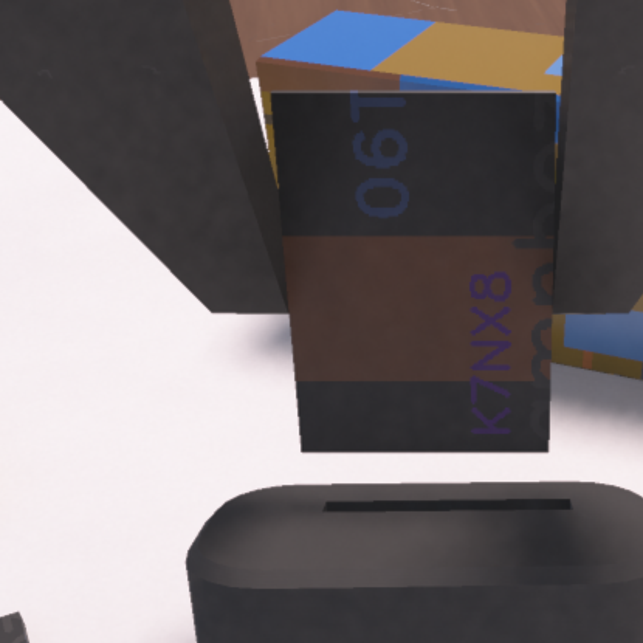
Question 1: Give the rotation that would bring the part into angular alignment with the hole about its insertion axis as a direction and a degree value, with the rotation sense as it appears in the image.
anticlockwise 2 deg

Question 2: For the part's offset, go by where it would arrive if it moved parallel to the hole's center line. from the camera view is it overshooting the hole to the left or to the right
to the left

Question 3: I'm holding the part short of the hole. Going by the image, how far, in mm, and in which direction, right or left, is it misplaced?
2 mm, left

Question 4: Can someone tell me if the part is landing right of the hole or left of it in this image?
It's landing left of it.
